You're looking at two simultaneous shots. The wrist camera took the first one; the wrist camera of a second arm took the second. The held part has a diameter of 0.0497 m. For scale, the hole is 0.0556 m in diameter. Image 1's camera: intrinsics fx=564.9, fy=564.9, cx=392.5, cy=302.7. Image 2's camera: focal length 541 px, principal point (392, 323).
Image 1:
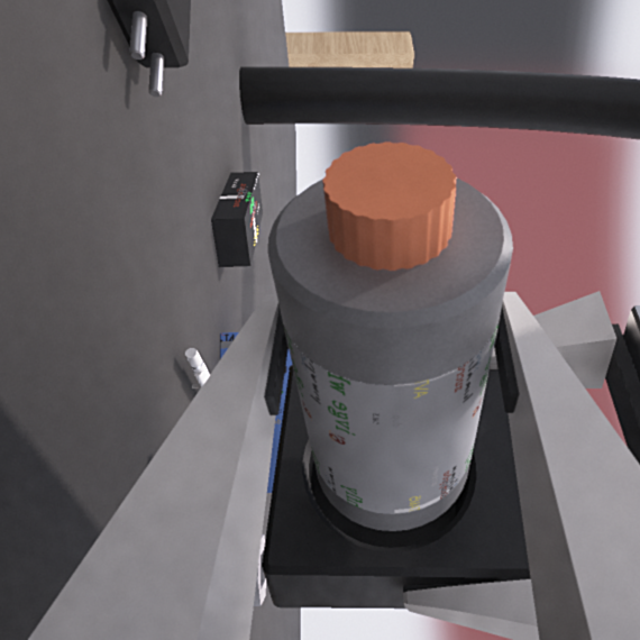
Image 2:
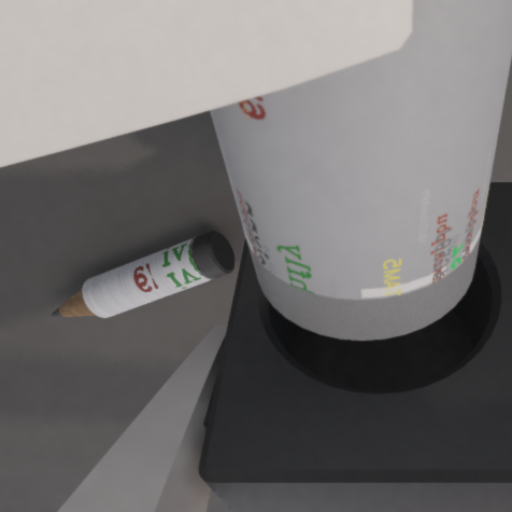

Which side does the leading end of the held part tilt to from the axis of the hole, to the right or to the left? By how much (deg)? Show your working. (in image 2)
Leading end at (366, 259)
30 mm back along its center line: (360, 144)
If it were straight, that would be at (360, 152)
The difference has a component of 0.9 px to the right
At about 5.37 px/mm, that's 0.9 / 5.37 = 0.2 mm
Its rear end leans asin(0.2 / 30) = 0° that way
Answer: 0°

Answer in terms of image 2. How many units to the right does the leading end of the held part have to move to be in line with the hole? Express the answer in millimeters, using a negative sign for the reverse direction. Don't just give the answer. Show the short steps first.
Leading end at (366, 259), hole at (380, 284)
Gap along the axis ≈ 9.6 mm
Pushed straight in, it lands at (368, 284)
Its miss has a component of 11.9 px to the left
Scale that way ≈ 4.07 px/mm
Offset = 11.9 / 4.07 = 2.9 mm
Answer: 2.9

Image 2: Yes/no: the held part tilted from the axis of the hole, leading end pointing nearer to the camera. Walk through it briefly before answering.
If it were straight, the held part would be seen about 41° from end-on
It's seen about 45° from end-on
Its rear end leans 45 - 41 = 4° further from the camera, so its leading end points nearer to the camera
Answer: yes
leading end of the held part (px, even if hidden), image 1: (392, 456)
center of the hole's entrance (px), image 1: (390, 462)
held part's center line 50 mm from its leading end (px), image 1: (391, 365)
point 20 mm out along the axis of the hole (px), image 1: (394, 432)
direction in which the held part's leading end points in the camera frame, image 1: [0.00, 0.68, 0.73]
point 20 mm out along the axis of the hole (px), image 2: (378, 227)
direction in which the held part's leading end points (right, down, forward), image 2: [0.00, 0.62, 0.78]
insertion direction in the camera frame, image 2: [0.00, 0.56, 0.83]
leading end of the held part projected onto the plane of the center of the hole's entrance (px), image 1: (390, 470)
